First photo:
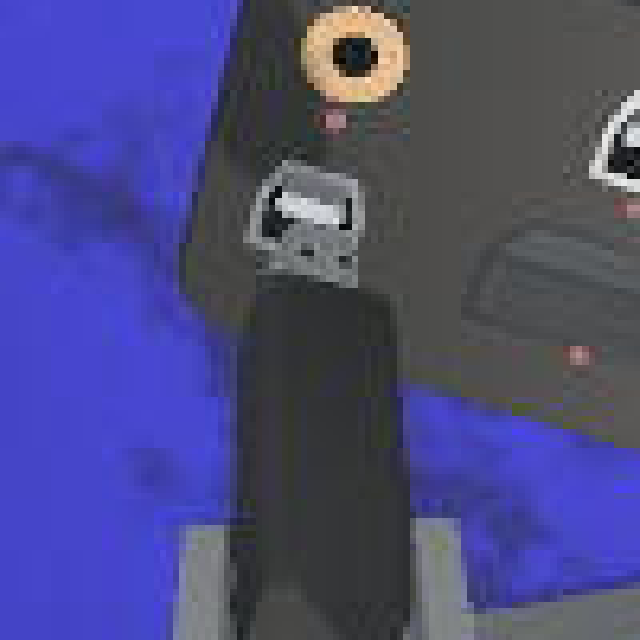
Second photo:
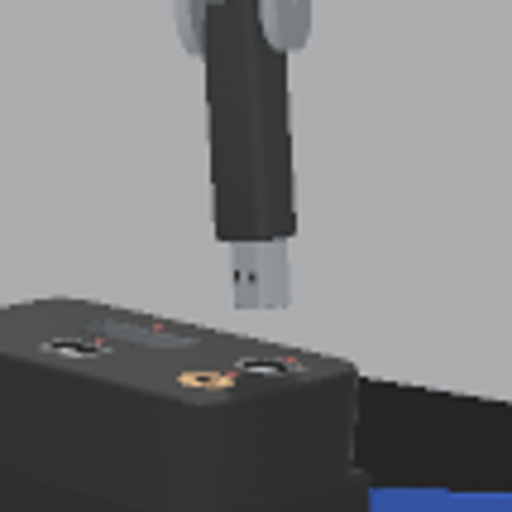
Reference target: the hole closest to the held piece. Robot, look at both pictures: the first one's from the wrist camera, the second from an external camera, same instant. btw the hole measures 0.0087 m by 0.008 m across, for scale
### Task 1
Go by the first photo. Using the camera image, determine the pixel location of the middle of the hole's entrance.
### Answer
(309, 214)
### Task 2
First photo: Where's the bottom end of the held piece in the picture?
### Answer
(314, 258)
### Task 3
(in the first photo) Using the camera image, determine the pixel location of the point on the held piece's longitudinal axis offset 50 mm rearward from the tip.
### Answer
(322, 610)
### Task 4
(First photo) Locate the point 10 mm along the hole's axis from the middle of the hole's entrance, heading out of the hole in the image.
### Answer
(294, 261)
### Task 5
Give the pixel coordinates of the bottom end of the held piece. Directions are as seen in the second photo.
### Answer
(260, 306)
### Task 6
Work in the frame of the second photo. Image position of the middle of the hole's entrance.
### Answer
(267, 366)
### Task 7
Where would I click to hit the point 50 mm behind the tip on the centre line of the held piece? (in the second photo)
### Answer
(242, 20)
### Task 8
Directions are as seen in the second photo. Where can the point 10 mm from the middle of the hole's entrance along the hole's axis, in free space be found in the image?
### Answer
(271, 310)
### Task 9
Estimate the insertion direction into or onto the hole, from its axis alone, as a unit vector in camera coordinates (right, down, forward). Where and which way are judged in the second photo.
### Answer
[-0.06, 0.99, 0.12]
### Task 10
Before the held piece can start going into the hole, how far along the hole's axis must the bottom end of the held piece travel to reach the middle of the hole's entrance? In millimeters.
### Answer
10.4 mm
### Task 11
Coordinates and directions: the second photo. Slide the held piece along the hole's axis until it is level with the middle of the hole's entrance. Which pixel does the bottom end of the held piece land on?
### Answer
(256, 365)
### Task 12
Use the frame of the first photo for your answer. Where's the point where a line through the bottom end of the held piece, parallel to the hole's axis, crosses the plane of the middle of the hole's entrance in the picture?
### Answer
(328, 210)
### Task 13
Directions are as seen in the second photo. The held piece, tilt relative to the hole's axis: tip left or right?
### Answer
Right
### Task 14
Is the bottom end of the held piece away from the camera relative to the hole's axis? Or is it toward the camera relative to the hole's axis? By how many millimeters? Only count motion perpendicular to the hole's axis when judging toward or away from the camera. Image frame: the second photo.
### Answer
Away, 0.2 mm
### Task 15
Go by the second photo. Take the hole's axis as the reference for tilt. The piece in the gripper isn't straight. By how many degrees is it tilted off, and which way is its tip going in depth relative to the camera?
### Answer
5°, tip toward the camera
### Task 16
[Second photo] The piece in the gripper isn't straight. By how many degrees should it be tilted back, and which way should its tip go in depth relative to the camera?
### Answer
5°, tip away from the camera
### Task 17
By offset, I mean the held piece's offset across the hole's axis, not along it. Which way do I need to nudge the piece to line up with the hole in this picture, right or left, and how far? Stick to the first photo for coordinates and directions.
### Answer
Left, 1.7 mm
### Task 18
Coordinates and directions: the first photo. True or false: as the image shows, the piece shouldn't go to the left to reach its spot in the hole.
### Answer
False
